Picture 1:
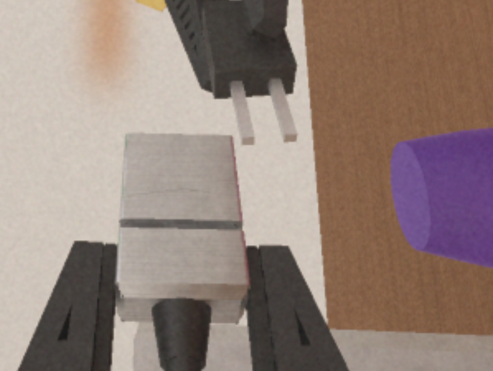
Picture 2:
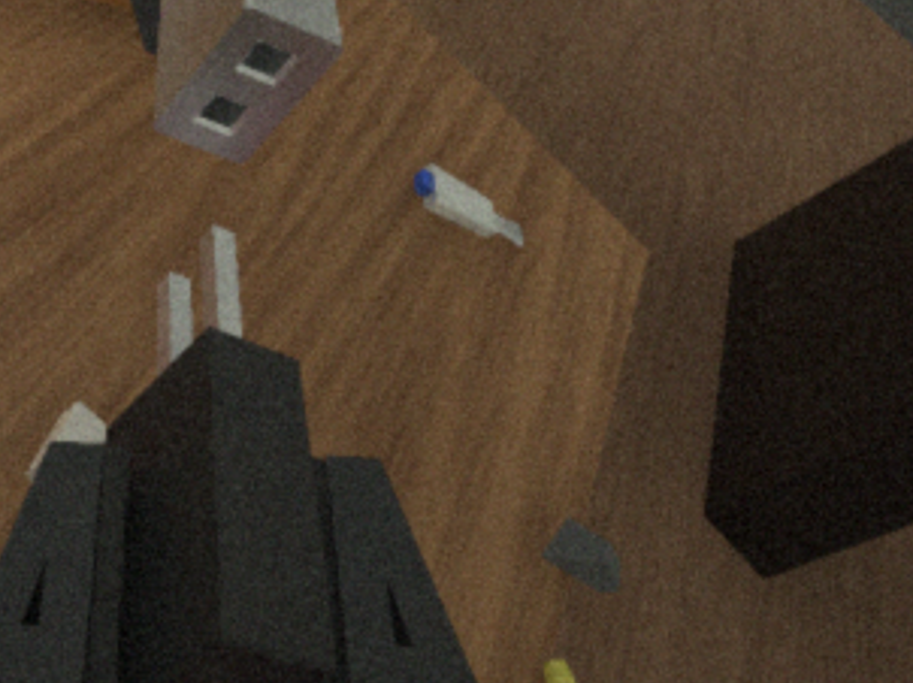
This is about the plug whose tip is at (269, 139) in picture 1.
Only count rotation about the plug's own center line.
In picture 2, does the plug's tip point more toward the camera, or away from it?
away

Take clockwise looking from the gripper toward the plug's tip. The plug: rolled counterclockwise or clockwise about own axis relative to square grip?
clockwise
